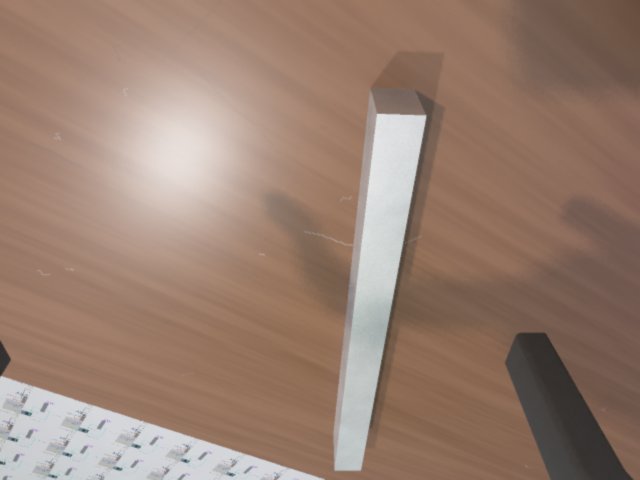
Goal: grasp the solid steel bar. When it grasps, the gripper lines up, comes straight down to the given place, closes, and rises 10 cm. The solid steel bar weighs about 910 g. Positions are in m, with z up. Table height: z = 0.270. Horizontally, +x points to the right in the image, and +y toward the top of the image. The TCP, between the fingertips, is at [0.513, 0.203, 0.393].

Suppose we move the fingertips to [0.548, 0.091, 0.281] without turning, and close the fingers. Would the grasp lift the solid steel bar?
Yes.

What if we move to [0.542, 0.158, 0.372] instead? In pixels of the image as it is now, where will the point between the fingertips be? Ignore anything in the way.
[371, 392]

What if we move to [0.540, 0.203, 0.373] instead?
[376, 284]
